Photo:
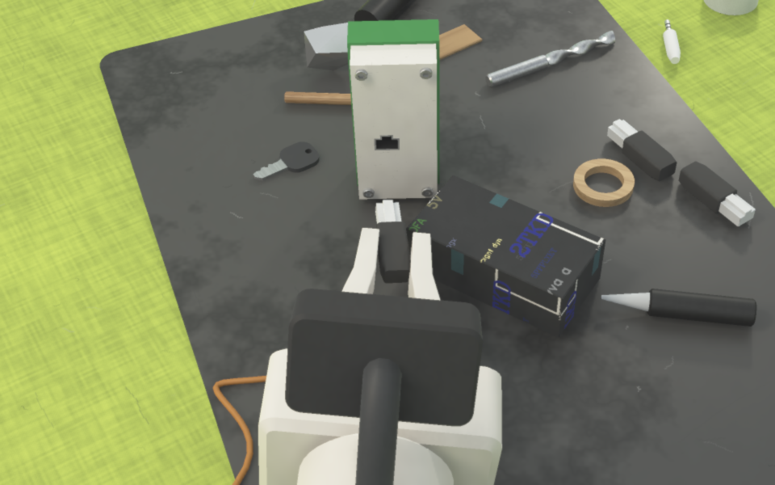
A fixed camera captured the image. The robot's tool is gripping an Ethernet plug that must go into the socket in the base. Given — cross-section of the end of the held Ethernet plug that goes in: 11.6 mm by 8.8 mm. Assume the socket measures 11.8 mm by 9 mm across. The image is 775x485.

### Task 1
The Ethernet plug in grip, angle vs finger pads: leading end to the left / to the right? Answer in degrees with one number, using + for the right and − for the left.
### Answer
-10
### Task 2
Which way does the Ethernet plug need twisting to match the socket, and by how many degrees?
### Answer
Counterclockwise, 6°
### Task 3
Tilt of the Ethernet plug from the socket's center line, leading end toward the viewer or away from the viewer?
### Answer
toward
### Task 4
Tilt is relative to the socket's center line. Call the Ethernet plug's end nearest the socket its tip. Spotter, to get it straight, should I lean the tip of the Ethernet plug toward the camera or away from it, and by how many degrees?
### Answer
Away from the camera, 3°
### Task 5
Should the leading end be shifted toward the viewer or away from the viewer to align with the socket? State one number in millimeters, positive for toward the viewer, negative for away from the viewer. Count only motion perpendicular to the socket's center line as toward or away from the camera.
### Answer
4.8
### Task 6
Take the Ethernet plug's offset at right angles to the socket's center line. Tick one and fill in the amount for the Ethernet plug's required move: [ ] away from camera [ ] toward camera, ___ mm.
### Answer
Toward camera, 4.8 mm
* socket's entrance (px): (386, 144)
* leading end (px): (387, 206)
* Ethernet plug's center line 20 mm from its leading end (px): (391, 236)
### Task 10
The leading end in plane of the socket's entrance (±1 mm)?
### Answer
no
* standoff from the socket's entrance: 42.7 mm
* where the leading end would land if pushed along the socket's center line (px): (387, 150)
